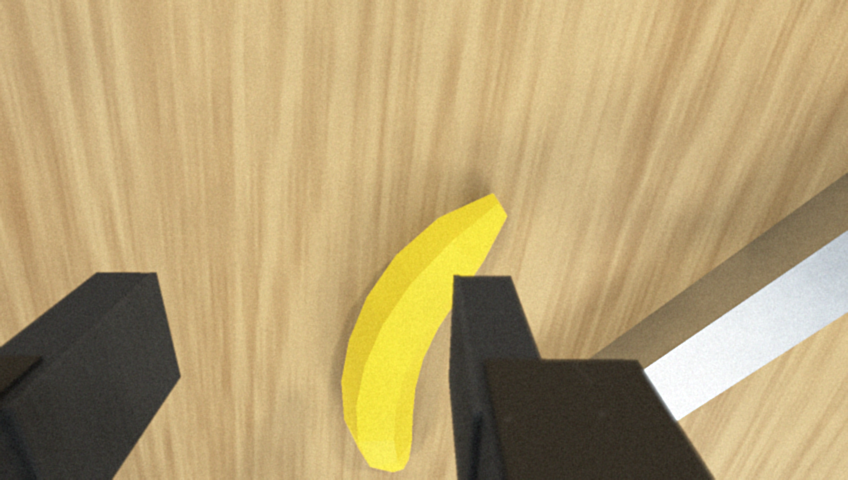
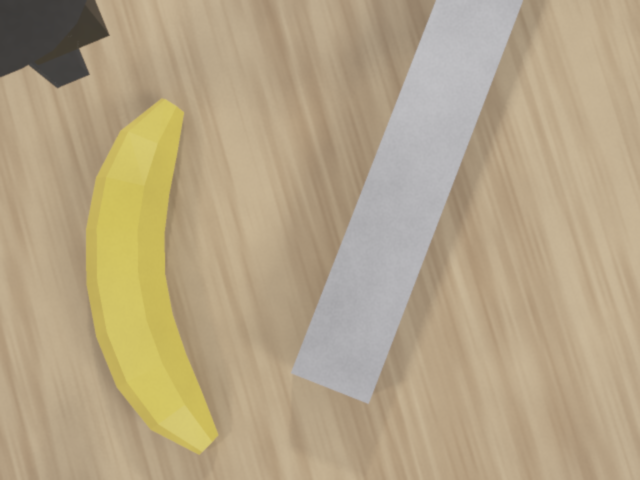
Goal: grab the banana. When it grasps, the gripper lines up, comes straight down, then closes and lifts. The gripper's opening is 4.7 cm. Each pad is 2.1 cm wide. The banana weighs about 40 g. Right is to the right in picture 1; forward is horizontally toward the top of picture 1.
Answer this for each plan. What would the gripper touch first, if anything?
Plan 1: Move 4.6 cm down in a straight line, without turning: Nothing
